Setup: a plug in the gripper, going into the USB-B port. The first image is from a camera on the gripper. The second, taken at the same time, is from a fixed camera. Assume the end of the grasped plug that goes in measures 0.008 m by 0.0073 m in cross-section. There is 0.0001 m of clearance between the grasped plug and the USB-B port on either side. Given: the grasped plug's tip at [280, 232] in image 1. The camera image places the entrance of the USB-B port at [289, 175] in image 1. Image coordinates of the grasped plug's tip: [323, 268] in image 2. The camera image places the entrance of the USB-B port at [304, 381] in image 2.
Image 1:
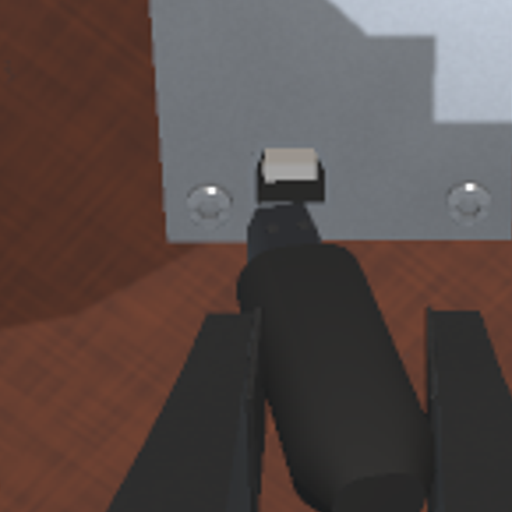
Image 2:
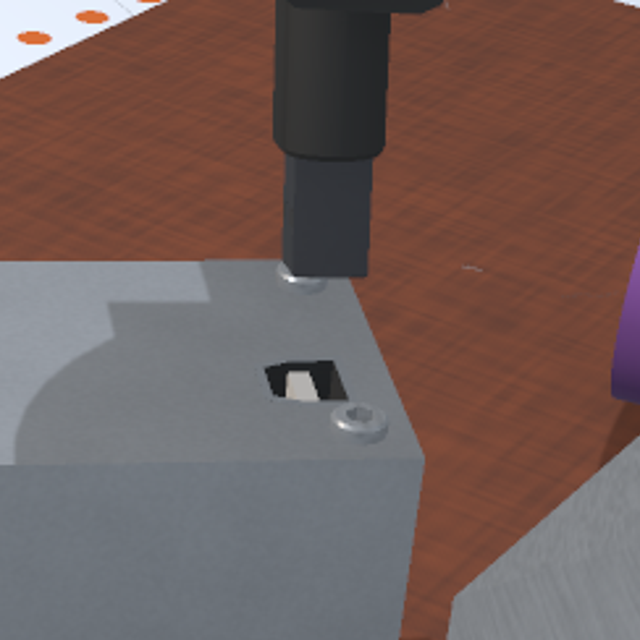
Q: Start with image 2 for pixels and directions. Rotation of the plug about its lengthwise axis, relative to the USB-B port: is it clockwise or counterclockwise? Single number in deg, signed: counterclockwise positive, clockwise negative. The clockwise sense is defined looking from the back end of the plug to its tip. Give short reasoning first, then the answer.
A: Across its tip, its midline runs from [286, 269] to [359, 268]
Matched to the USB-B port, that would run from [286, 269] to [359, 268]
So it's rolled about 0°
Answer: 0
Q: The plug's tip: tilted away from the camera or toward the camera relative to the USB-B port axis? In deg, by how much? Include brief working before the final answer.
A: If it were straight, the plug would be seen about 64° from end-on
It's seen about 76° from end-on
Its back end leans 76 - 64 = 12° away from the camera, so its tip points toward the camera
Answer: 12° toward
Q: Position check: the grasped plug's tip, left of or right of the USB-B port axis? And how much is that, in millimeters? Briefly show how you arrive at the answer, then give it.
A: Tip at [323, 268], USB-B port at [304, 381]
Gap along the axis ≈ 13.0 mm
Pushed straight in, it lands at [310, 383]
Its miss has a component of 5.8 px right
Scale that way ≈ 9.84 px/mm
Offset = 5.8 / 9.84 = 0.6 mm
Answer: 0.6 mm right
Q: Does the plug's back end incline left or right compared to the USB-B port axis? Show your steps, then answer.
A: Tip at [323, 268]
20 mm back along its center line: [330, 64]
If it were straight, that would be at [344, 77]
The difference has a component of 14.8 px left
At about 10.59 px/mm, that's 14.8 / 10.59 = 1.4 mm
Its back end leans asin(1.4 / 20) = 4° that way, so its tip points right
Answer: left
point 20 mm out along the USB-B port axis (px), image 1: [281, 259]
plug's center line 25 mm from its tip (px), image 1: [321, 343]
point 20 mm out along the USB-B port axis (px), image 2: [324, 201]
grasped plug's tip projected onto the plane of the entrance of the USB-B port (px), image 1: [285, 179]
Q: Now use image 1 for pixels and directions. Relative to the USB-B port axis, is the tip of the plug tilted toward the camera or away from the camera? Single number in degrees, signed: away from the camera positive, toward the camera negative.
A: +3
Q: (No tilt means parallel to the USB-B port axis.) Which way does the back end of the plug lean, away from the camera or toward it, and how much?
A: Toward the camera, 3 degrees.
